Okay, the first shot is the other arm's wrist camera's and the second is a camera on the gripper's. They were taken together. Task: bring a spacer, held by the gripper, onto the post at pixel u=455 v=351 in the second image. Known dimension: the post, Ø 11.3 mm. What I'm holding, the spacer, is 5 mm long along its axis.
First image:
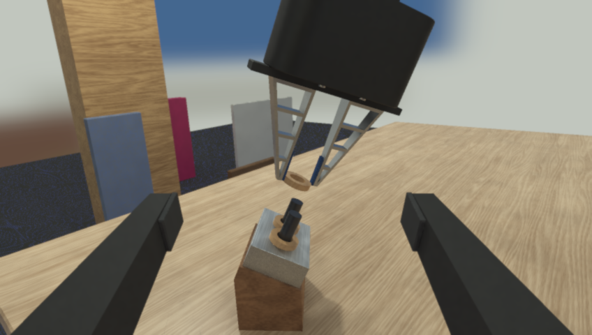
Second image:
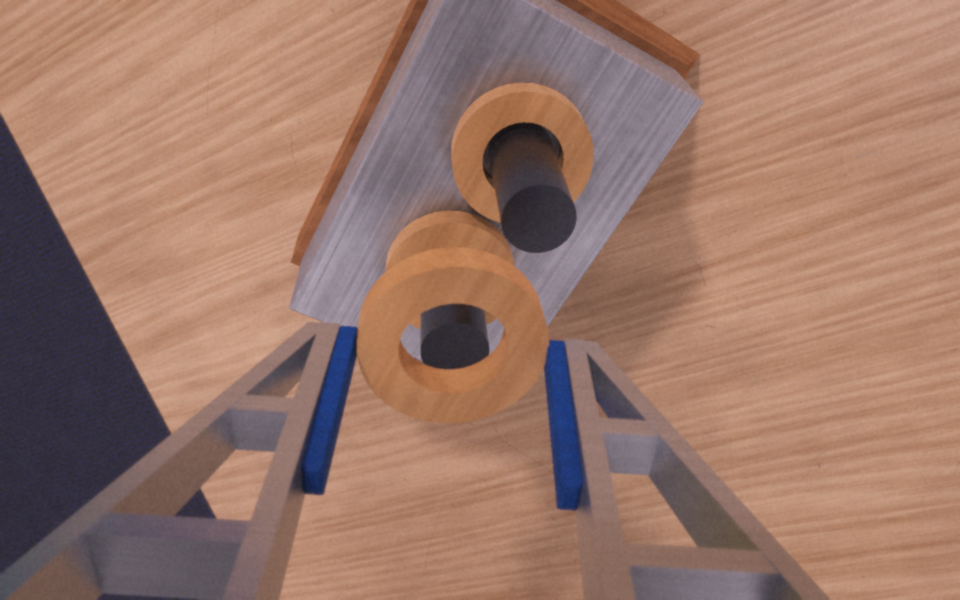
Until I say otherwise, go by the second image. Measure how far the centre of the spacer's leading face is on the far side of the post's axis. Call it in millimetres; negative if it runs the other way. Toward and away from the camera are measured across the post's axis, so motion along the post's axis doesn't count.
-17.2
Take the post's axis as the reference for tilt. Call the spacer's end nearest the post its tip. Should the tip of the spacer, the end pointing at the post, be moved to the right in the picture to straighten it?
Yes
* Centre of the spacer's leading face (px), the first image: (295, 183)
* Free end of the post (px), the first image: (295, 214)
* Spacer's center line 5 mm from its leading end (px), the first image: (297, 178)
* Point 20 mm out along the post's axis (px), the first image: (305, 192)
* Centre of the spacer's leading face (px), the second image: (451, 327)
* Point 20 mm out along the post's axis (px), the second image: (459, 434)
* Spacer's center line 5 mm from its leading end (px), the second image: (453, 349)
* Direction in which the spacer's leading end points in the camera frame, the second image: [-0.10, -0.54, 0.84]
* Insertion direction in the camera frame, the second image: [-0.07, -0.53, 0.84]
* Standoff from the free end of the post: 18.4 mm
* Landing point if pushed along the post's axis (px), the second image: (447, 259)
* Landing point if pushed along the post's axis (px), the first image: (286, 202)
